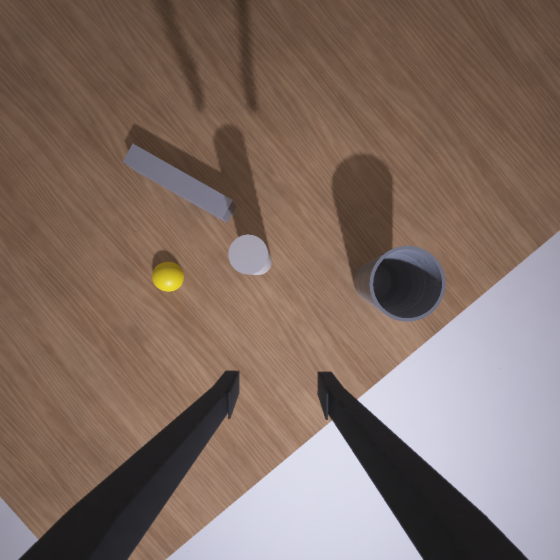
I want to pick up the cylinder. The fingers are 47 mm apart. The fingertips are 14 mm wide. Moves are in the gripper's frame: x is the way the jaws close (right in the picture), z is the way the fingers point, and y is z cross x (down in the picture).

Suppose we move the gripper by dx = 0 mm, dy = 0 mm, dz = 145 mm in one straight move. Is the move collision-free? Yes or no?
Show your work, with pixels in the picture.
Path of the gripper's tip: (278, 382) to (279, 327)
Height above the table: 171 mm to 26 mm
Nothing is in the way.
Answer: Yes

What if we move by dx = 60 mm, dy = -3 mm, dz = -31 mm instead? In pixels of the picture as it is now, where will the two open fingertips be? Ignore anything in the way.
(355, 407) and (456, 408)

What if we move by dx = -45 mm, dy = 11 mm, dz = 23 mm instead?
(181, 382) and (247, 382)

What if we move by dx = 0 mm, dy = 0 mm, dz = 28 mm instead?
(246, 363) and (310, 364)

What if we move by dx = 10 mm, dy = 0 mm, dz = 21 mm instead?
(259, 367) and (326, 368)
